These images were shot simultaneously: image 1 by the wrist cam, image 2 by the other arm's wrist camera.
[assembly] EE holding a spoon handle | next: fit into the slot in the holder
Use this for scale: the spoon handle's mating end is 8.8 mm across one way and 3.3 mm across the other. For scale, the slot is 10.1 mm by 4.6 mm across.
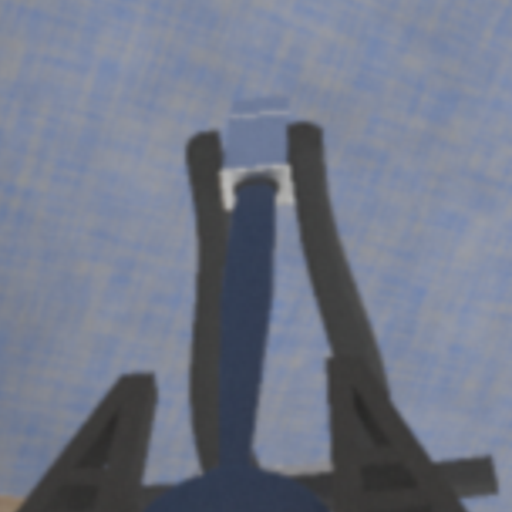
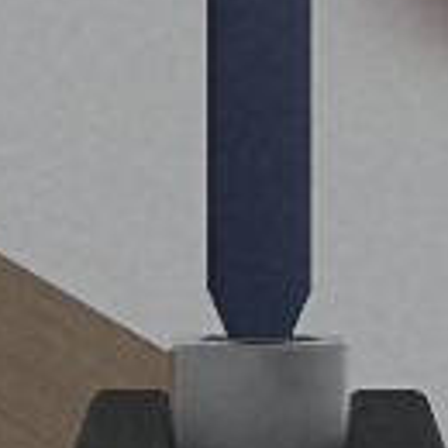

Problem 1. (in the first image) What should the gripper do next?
It's lined up and straight, so slide it straight in.
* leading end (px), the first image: [256, 188]
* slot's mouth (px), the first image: [256, 188]
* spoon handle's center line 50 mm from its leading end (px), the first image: [246, 303]
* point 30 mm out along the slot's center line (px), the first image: [251, 250]
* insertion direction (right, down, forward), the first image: [-0.01, -0.37, 0.93]
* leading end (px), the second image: [259, 336]
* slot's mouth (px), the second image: [259, 338]
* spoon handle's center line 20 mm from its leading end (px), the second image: [259, 94]
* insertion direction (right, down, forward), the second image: [0.00, 1.00, -0.03]
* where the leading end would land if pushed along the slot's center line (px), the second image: [259, 338]
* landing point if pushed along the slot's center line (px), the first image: [256, 188]
